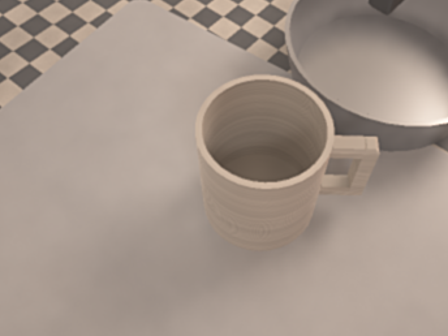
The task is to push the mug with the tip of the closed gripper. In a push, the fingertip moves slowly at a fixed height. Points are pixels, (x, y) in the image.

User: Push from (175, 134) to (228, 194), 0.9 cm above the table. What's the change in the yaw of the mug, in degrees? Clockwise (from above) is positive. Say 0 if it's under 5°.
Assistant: -12
